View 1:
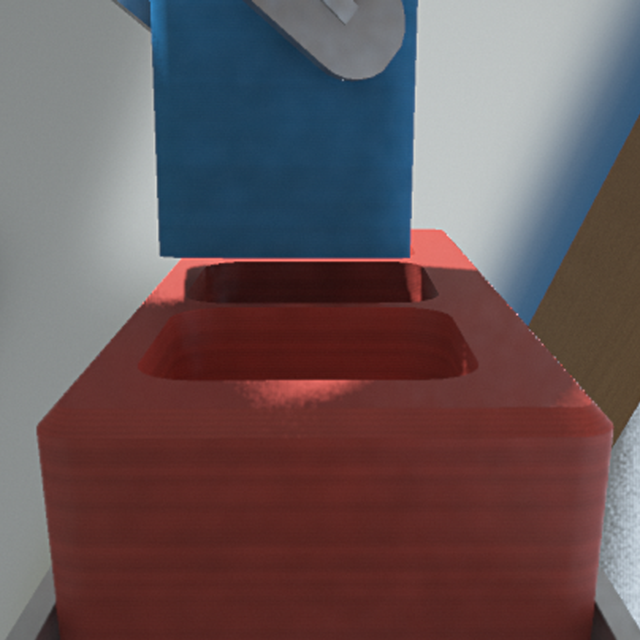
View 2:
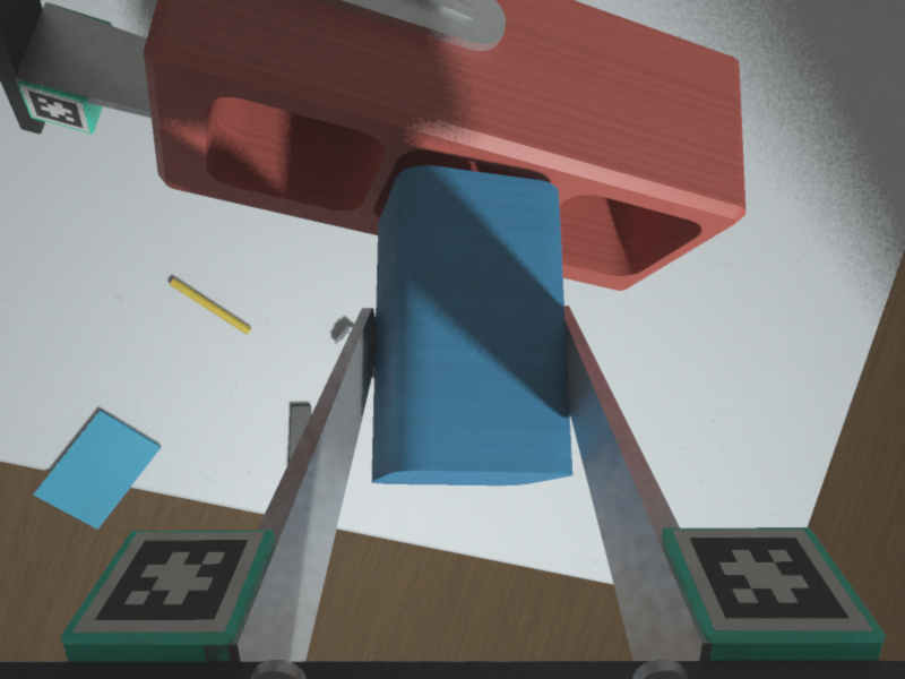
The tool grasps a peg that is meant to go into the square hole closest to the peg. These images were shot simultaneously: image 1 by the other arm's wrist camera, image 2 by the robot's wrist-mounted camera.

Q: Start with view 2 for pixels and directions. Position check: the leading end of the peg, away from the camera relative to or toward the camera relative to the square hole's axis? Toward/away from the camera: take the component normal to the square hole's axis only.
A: toward

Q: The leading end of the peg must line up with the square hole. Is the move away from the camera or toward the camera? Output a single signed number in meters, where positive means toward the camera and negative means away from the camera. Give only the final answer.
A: -0.0047

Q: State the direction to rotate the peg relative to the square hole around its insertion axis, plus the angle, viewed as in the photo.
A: clockwise, 3.4°

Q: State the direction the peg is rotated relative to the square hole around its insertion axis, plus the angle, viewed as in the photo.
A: counterclockwise, 3.4°

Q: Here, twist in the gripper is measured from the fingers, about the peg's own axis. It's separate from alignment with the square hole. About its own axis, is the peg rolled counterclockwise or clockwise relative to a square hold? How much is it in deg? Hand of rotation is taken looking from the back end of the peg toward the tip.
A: clockwise, 16.7 deg

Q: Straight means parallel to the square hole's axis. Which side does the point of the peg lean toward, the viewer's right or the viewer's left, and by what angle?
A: The viewer's left, 5.4°

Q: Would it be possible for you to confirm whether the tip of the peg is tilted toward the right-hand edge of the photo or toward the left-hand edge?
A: It is tilted toward the left-hand edge.

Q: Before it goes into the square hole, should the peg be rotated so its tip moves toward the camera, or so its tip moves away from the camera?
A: It should be rotated so its tip moves away from the camera.

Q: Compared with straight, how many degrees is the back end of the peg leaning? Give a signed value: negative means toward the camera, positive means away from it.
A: +2.3°

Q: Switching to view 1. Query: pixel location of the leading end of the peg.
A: [284, 252]

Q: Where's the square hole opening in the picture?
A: [313, 279]

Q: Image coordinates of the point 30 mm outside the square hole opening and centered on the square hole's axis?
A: [311, 89]

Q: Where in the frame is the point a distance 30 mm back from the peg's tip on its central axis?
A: [283, 60]

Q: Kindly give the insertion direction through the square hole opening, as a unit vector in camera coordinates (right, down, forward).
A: [0.00, 0.93, 0.36]

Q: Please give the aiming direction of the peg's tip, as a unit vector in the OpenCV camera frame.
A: [-0.01, 0.96, 0.27]

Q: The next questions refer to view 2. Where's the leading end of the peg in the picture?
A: [463, 210]

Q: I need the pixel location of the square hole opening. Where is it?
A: [459, 203]

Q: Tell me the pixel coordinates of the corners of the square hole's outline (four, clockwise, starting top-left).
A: [405, 143], [565, 186], [500, 249], [367, 218]

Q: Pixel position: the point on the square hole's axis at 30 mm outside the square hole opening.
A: [449, 312]

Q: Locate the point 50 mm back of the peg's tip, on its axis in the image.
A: [465, 409]

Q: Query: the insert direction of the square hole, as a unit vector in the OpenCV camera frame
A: [0.09, -0.95, 0.31]

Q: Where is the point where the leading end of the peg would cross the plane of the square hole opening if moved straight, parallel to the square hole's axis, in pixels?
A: [465, 194]

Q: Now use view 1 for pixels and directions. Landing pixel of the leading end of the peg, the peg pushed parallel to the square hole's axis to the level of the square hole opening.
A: [284, 280]
